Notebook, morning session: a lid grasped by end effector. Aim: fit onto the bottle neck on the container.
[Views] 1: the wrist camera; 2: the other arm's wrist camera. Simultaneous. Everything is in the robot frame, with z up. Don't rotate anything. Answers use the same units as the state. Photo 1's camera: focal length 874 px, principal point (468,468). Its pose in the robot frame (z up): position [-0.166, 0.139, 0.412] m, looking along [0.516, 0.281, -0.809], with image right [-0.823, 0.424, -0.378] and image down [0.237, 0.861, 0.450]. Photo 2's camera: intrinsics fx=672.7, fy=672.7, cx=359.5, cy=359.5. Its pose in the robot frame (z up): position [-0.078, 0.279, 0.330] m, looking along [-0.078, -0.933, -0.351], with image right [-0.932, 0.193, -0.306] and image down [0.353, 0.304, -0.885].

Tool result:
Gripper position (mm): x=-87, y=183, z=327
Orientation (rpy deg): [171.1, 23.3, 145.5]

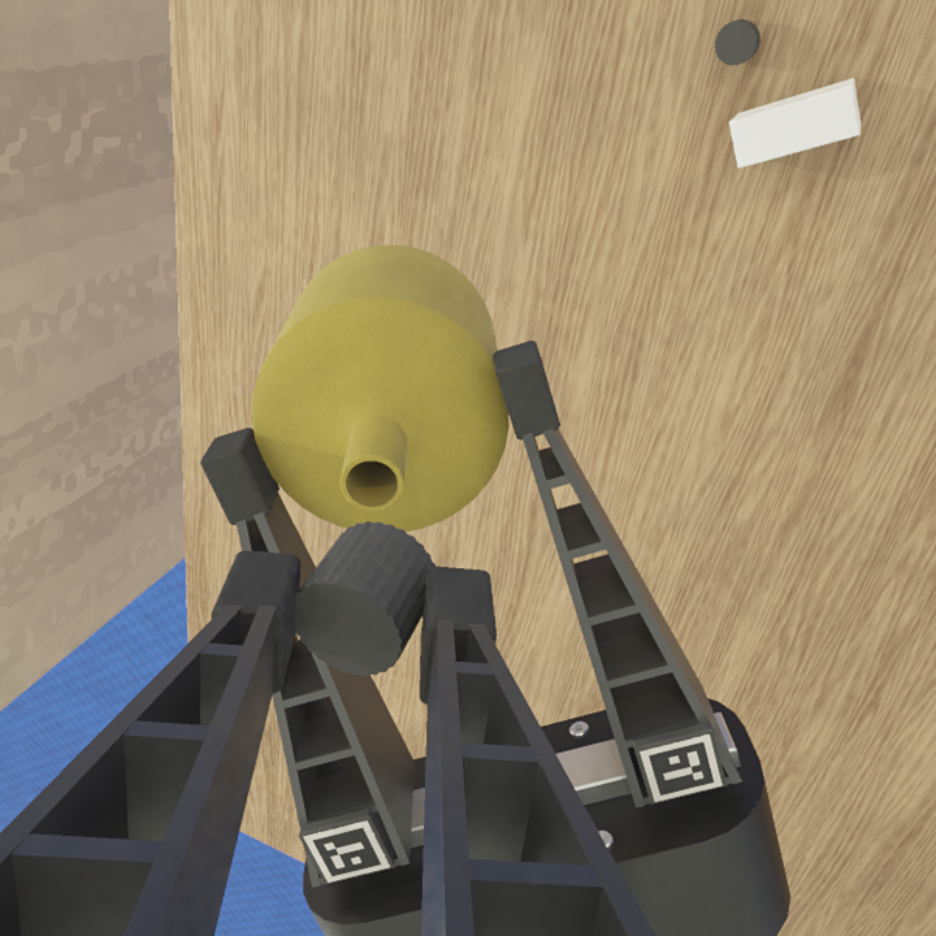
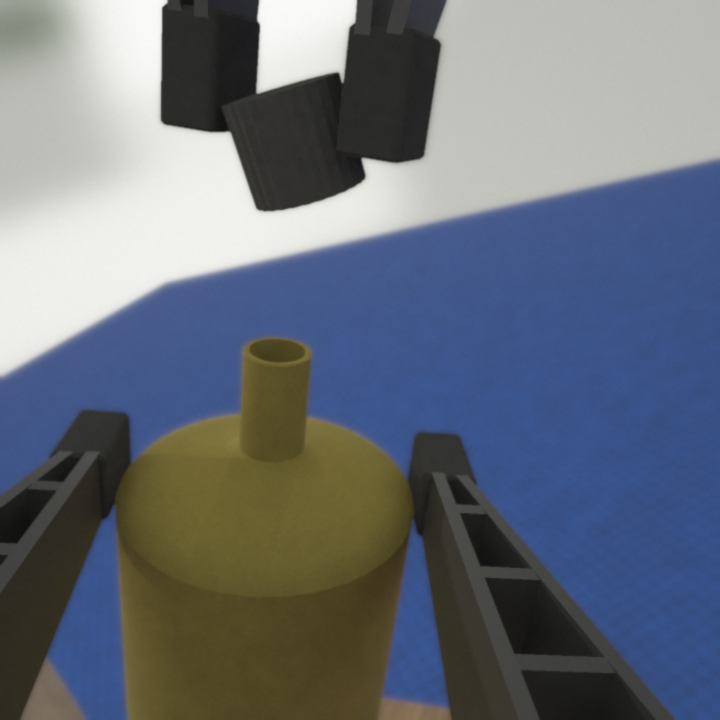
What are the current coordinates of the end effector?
x=-87, y=183, z=327
